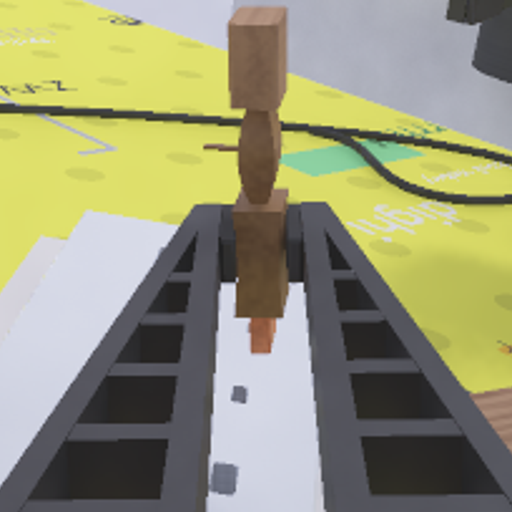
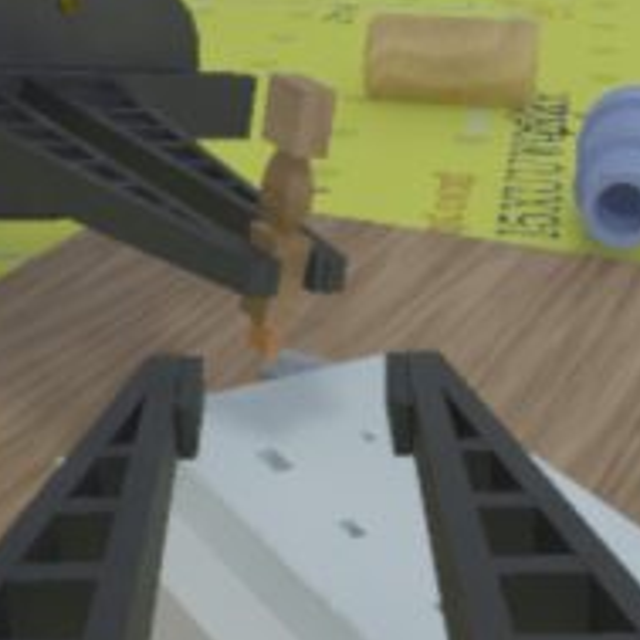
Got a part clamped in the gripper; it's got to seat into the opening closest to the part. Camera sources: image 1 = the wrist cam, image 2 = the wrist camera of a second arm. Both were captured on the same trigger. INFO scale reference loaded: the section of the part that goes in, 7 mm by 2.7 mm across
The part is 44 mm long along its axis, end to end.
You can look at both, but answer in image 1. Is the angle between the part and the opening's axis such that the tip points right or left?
right

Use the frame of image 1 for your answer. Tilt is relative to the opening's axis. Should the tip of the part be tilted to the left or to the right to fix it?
The tip should be tilted to the left.

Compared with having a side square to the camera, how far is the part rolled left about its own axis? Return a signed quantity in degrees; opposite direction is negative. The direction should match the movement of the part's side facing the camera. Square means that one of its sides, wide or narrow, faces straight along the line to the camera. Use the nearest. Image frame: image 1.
7

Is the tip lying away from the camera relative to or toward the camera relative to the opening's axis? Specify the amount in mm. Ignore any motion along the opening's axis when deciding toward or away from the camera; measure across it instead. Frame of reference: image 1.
1 mm away
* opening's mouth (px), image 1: (223, 478)
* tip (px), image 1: (263, 343)
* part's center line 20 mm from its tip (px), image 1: (260, 199)
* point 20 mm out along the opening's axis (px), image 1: (245, 345)
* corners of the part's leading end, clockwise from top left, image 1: (256, 332), (275, 332), (270, 355), (249, 354)
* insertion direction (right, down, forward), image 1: [-0.15, 0.94, 0.30]
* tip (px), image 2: (263, 351)
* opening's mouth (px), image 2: (274, 460)
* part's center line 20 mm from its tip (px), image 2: (281, 230)
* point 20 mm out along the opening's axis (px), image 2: (273, 349)
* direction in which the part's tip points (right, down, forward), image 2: [-0.14, 0.94, 0.31]
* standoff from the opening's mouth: 20 mm
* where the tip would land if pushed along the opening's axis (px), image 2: (264, 465)
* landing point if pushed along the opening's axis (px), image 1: (240, 478)
